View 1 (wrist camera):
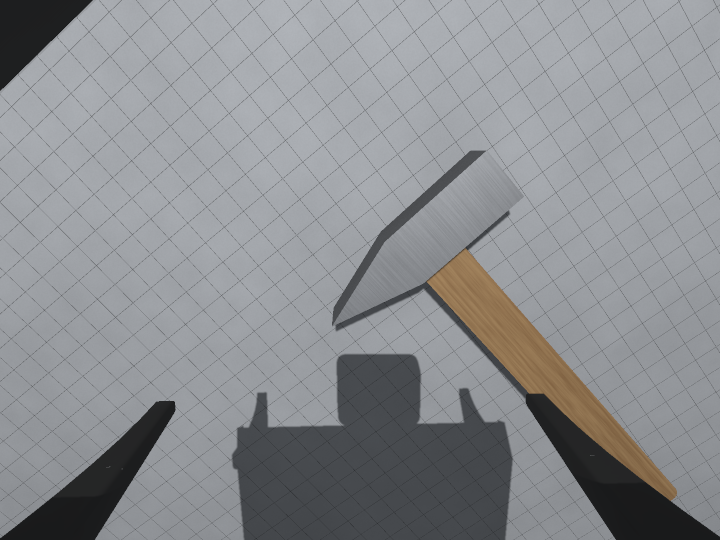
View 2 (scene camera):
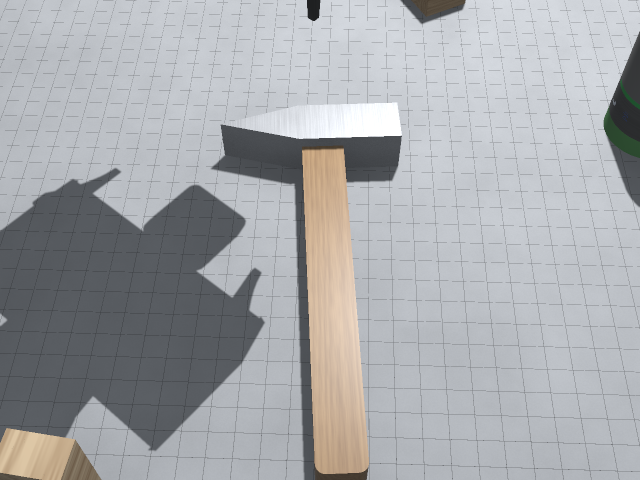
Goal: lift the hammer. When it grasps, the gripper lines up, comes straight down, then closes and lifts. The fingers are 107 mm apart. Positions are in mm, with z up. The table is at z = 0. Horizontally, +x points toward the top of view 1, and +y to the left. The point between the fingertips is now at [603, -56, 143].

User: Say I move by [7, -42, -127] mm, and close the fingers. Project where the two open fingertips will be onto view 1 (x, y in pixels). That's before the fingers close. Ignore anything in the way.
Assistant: [329, 272] and [513, 269]

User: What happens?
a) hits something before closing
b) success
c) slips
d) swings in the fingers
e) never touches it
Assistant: c

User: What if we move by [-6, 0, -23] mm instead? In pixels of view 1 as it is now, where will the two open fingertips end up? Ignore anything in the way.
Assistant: [201, 384] and [499, 378]

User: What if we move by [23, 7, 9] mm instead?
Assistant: [128, 346] and [521, 339]

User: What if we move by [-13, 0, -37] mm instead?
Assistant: [214, 383] and [486, 378]

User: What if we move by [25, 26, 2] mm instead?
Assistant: [70, 332] and [447, 325]
